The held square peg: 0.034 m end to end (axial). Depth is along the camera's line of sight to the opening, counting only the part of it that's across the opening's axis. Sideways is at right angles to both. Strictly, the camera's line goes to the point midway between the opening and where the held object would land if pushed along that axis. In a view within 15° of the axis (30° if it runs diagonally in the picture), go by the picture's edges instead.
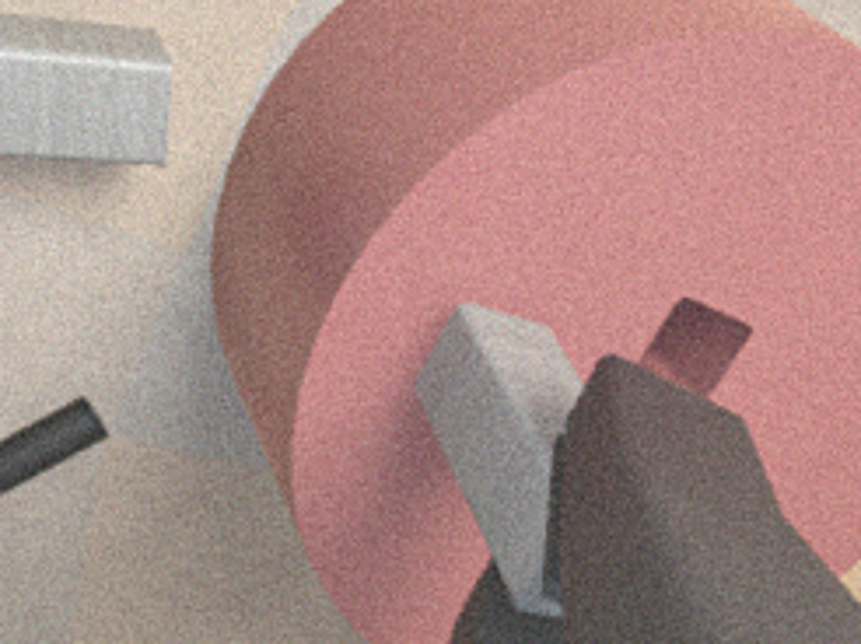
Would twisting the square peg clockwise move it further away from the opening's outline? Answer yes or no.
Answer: No
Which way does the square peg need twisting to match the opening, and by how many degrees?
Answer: Clockwise, 4°
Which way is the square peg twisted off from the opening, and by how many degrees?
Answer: Counterclockwise, 4°
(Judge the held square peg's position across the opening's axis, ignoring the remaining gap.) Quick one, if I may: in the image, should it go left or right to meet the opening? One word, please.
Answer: right
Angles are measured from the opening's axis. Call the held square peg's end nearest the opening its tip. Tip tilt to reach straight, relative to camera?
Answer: 2° away from the camera.
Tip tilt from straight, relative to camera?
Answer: 2° toward the camera.
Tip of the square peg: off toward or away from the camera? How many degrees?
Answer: Toward, 2°
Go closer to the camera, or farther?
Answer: Farther.
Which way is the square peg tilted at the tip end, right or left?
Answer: Right
